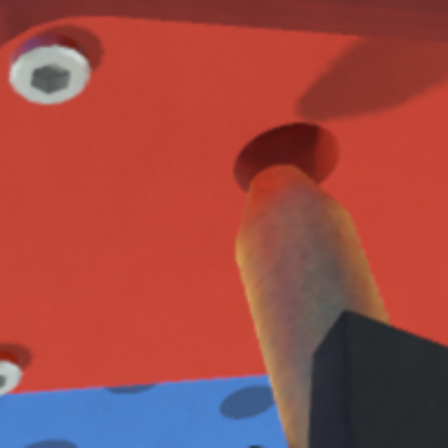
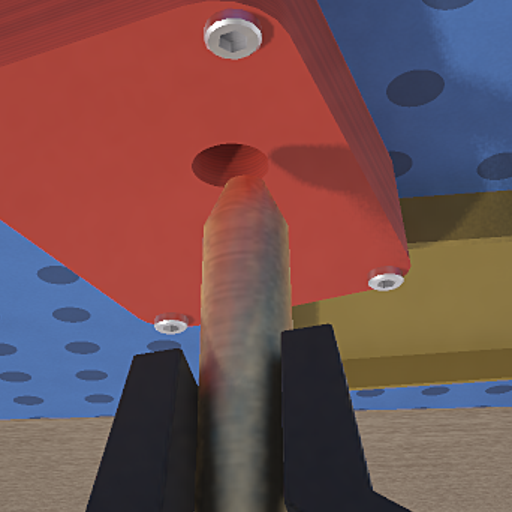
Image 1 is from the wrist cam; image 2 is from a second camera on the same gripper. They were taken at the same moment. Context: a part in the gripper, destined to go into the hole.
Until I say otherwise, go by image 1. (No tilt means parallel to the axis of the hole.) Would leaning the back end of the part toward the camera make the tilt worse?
No
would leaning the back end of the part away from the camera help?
no
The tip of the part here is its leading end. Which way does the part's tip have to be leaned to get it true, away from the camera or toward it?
Away
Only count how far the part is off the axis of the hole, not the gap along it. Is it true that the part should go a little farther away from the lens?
Yes
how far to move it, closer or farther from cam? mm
farther, 5.1 mm
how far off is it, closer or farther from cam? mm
closer, 5.1 mm
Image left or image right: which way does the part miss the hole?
Image left
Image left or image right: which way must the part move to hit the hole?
Image right
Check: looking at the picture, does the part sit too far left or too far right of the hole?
Too far left
